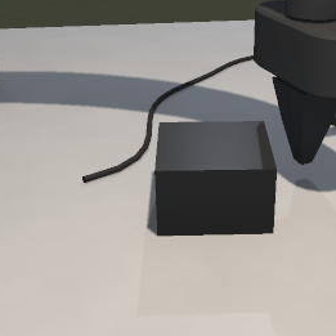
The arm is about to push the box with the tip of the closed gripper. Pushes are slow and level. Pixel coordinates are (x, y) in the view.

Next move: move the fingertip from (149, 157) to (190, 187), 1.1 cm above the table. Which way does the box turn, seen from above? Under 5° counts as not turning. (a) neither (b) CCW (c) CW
b
